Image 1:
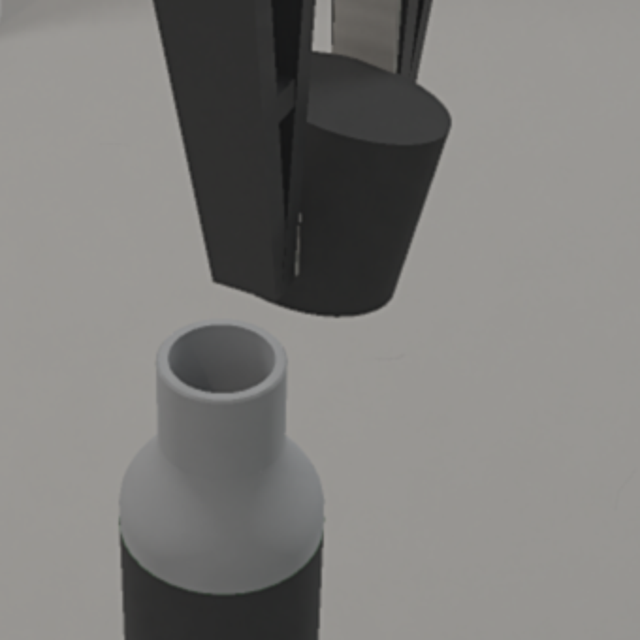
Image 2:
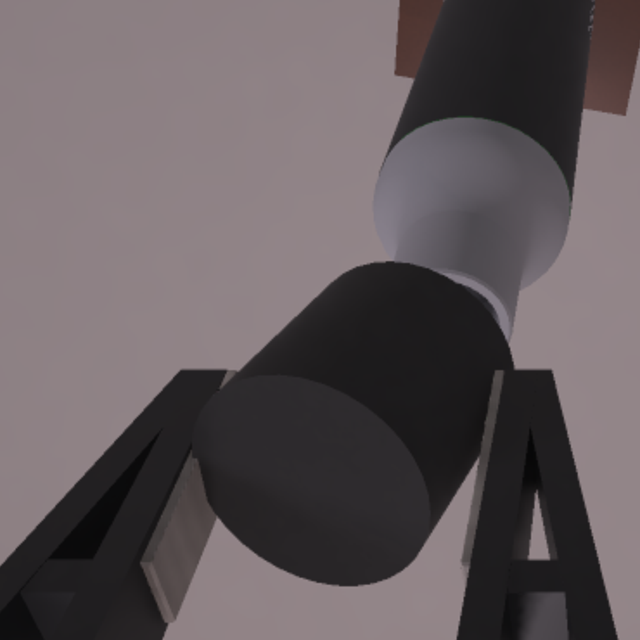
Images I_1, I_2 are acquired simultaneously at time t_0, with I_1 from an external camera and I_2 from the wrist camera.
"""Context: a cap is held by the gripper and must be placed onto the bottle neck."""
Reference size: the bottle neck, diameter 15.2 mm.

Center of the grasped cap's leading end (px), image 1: (299, 265)
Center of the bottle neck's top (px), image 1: (221, 358)
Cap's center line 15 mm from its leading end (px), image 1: (337, 142)
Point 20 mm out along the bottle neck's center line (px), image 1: (221, 217)
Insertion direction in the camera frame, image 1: [0.04, 0.82, 0.57]
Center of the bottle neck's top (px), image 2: (445, 324)
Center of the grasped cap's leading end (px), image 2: (412, 357)
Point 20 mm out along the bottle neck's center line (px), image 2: (414, 450)
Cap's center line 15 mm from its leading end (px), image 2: (340, 446)
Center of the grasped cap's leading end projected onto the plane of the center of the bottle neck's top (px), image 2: (440, 255)
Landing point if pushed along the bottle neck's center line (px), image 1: (295, 386)
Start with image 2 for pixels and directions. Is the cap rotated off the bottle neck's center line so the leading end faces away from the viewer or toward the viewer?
Away
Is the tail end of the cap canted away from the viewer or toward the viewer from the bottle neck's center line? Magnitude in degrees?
4.9 degrees toward
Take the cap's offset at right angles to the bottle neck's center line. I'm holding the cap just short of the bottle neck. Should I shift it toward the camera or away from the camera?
I should shift it away from the camera.
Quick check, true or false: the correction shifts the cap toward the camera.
False
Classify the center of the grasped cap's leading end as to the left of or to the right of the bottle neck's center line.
Left
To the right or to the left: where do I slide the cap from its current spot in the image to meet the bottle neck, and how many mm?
To the right, 2.4 mm
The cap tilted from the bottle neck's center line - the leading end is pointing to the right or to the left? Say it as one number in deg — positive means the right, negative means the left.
15.1
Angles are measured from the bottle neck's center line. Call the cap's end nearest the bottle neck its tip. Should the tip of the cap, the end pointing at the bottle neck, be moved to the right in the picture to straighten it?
No
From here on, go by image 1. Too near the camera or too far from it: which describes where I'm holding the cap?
Too near the camera.
